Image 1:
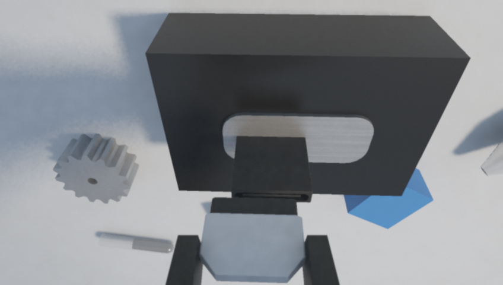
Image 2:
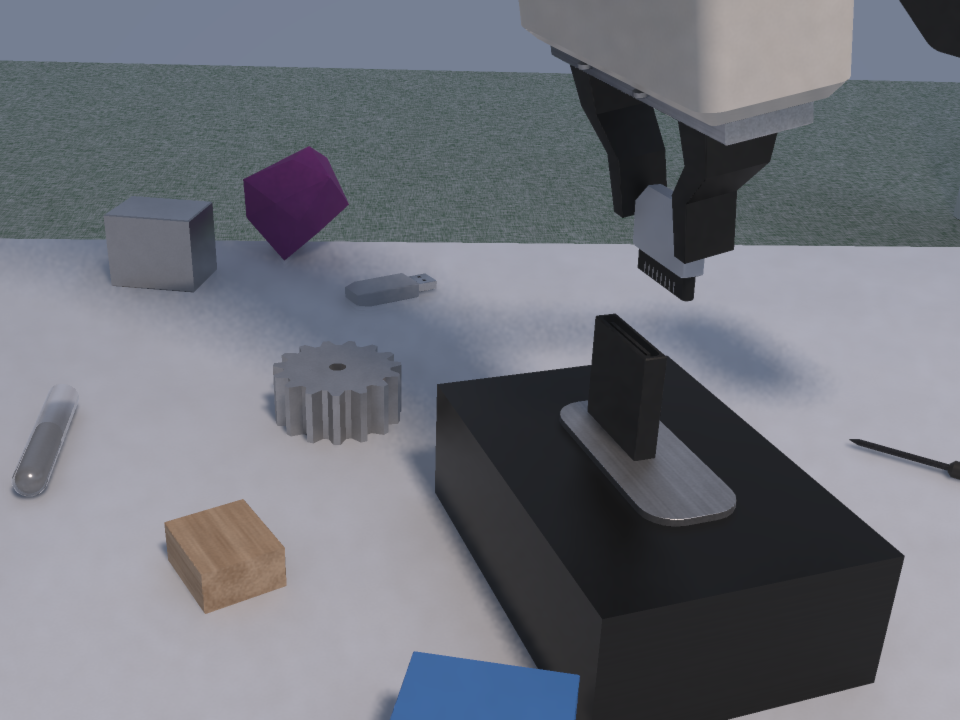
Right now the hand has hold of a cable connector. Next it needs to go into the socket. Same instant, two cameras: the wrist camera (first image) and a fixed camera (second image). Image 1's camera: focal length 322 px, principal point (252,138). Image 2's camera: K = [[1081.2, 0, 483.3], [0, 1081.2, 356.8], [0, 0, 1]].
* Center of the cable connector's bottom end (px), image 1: (254,200)
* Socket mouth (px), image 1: (271,196)
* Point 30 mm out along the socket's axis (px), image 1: (272,267)
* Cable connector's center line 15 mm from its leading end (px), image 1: (252,239)
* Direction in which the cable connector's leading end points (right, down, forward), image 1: [0.03, -0.70, 0.72]
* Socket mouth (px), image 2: (630,335)
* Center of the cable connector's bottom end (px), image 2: (664,283)
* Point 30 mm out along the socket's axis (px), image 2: (639,238)
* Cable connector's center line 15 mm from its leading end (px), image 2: (668,235)
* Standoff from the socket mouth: 12.5 mm
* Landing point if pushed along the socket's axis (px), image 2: (660,321)
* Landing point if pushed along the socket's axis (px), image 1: (255,174)
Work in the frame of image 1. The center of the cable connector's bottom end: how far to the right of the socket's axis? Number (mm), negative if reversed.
-6.6
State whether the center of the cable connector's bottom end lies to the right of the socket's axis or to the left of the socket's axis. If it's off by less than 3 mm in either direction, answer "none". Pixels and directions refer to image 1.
Left
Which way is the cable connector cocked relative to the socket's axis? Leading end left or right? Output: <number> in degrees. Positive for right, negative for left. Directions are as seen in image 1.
+0.1
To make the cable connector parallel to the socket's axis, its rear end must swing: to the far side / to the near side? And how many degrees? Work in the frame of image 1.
Near side, 2.0°
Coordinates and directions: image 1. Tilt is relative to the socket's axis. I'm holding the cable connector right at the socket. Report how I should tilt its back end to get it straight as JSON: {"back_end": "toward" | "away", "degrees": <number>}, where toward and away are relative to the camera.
{"back_end": "toward", "degrees": 2.0}
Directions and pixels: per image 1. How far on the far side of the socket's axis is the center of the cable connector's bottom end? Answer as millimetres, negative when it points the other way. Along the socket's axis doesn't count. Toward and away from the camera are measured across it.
-13.8
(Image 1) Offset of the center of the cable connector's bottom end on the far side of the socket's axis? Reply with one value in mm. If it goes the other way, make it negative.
-13.8
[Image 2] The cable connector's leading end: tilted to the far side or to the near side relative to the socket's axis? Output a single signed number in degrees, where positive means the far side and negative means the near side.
+1.0
